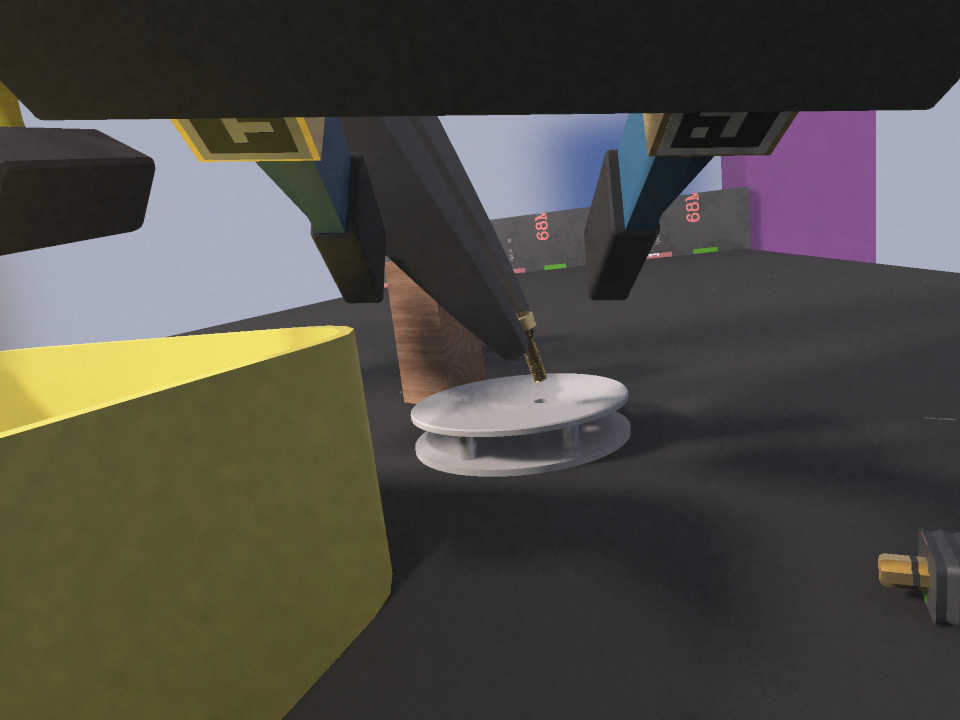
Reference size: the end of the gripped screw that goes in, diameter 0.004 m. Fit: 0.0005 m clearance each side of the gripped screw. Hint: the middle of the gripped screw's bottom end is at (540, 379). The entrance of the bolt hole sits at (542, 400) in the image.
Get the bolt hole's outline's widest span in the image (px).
17
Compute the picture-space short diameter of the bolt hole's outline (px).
4
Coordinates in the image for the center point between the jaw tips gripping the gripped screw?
(524, 345)
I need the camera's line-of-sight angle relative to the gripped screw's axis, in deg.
72
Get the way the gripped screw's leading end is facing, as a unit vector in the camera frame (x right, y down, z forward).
[0.34, 0.91, 0.26]
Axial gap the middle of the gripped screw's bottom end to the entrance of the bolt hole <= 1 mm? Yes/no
no
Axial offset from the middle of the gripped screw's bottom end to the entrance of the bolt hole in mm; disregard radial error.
8.1 mm
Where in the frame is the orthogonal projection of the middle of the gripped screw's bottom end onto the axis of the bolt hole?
(539, 373)
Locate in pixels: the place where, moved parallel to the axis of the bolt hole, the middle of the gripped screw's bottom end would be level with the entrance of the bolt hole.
(543, 408)
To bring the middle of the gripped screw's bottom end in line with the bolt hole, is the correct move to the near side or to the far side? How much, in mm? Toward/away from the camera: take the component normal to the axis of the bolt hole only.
8.4 mm to the far side
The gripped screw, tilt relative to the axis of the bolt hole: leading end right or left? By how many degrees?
13 degrees right
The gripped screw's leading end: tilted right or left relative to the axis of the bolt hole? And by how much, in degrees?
13 degrees right
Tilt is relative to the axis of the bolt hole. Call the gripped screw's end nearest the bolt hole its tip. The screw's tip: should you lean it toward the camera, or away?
toward
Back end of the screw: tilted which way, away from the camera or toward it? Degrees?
Toward the camera, 6°
